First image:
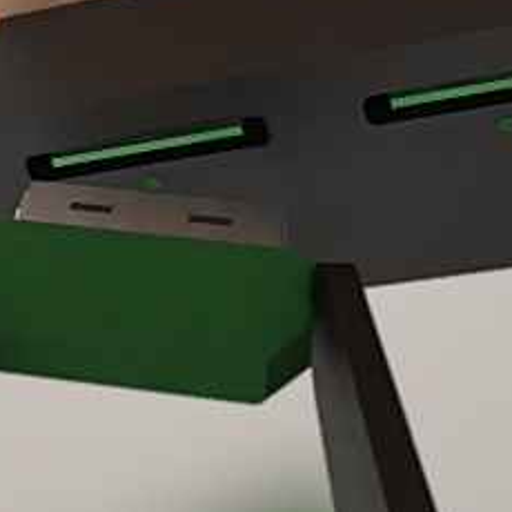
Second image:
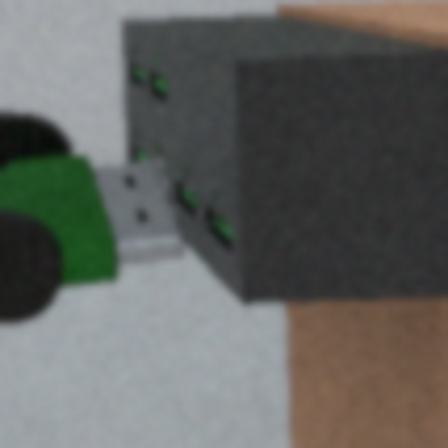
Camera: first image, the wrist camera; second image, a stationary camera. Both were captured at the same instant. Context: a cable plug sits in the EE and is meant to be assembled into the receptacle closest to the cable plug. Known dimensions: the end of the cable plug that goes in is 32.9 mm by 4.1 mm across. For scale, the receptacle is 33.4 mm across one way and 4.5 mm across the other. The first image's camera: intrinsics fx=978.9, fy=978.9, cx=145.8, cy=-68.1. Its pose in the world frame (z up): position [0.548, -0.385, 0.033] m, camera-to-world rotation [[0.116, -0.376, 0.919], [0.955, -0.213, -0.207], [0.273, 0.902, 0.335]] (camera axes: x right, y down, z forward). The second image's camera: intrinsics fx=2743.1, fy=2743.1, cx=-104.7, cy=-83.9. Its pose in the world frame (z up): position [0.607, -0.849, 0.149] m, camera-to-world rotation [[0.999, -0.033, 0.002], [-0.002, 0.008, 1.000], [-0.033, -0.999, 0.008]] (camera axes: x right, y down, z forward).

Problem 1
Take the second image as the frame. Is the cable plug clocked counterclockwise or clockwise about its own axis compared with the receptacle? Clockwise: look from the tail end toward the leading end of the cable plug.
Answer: Clockwise
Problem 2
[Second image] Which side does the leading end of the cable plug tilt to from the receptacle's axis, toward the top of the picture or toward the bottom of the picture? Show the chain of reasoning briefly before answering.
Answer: Leading end at [167, 207]
10 mm back along its center line: [104, 214]
If it were straight, that would be at [104, 209]
The difference has a component of 5.1 px toward the bottom of the picture
At about 6.4 px/mm, that's 5.1 / 6.4 = 0.8 mm
Its tail end leans asin(0.8 / 10) = 5° that way, so its leading end points toward the top of the picture
So: Up
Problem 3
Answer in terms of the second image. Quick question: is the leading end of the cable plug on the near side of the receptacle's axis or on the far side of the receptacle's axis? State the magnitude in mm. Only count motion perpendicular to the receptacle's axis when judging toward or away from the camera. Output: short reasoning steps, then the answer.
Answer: The second image: leading end at [167, 207], receptacle at [218, 228]
The first image: leading end at [155, 205], receptacle at [144, 150]
Let g be the gap along the axis, d the offset away from the second image's camera, and s the offset downward in the second image
s ≈ -3.5 mm
In the second image it looks 7.8 mm out along the axis: 0.99 g + 0.11 d = 7.8
In the first image it looks 2.8 mm across the axis (right is positive): 0.85 d - 0.52 s = 2.8
Solving: g = 7.8 mm, d = 1.2 mm
So: 1.2 mm to the far side
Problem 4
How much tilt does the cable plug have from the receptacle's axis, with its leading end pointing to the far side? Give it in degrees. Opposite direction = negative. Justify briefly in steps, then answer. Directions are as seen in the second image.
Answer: If it were straight, the cable plug would be seen about 84° from end-on
It's seen about 84° from end-on
Its tail end leans 84 - 84 = 0°
So: 0
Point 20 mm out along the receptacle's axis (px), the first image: [123, 252]
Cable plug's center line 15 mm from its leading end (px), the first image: [136, 282]
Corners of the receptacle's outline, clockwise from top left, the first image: [22, 157], [263, 114], [271, 143], [32, 184]
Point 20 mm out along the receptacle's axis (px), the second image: [91, 232]
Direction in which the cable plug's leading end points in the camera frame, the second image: [0.99, -0.11, 0.02]
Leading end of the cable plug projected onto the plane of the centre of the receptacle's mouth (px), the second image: [216, 206]
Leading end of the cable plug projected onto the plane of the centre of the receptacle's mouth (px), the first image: [161, 169]
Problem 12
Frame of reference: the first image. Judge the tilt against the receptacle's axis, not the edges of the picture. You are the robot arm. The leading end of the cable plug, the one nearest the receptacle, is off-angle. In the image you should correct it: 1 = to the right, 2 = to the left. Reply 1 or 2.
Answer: 2
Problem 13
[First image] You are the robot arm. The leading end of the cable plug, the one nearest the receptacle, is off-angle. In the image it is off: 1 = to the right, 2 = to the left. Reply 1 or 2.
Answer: 1
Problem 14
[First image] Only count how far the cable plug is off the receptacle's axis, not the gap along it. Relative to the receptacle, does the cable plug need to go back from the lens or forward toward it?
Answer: Forward toward the lens, 2.4 mm.
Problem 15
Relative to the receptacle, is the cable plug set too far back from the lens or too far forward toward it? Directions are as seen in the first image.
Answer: Too far back from the lens, 2.4 mm.
